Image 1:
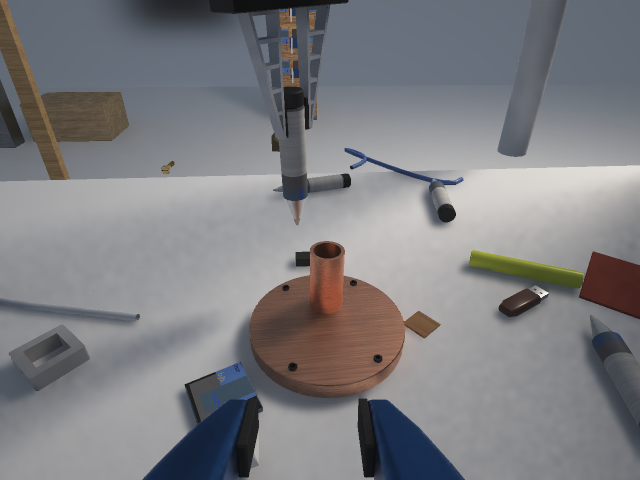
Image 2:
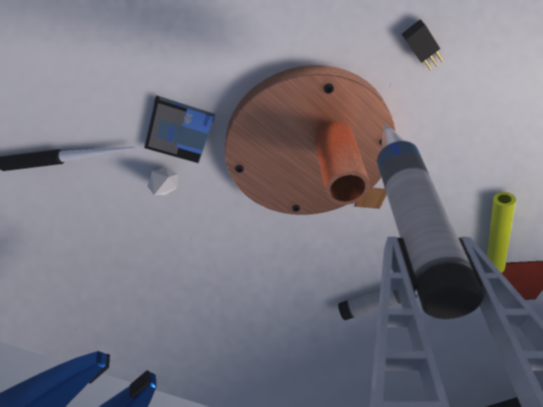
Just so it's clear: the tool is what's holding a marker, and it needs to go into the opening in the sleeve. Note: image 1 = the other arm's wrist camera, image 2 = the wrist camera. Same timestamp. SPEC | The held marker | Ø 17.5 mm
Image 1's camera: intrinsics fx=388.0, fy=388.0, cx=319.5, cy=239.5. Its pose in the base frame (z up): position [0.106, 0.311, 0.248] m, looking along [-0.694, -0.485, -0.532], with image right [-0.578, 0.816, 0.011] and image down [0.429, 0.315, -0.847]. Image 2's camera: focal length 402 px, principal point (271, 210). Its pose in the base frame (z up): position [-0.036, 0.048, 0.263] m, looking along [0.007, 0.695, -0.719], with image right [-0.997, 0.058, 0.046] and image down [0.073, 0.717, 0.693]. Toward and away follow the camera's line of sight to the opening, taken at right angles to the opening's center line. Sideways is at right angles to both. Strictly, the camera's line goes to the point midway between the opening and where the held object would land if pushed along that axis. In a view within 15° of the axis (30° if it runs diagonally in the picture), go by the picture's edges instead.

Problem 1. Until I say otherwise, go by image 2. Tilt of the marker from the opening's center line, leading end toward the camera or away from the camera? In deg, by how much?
away, 1°
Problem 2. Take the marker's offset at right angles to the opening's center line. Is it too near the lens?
Yes
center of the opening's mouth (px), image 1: (327, 250)
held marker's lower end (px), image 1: (297, 224)
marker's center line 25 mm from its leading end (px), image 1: (295, 195)
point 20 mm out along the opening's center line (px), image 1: (327, 224)
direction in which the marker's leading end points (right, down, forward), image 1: [0.02, 0.83, 0.56]
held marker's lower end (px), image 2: (385, 126)
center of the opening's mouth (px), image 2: (347, 188)
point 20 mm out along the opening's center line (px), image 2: (354, 214)
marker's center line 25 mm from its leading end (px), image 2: (397, 158)
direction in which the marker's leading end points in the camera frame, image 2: [0.00, -0.69, 0.72]
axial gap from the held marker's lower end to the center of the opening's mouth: 0 mm
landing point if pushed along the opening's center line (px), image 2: (385, 125)
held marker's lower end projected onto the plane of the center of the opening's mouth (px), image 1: (297, 225)
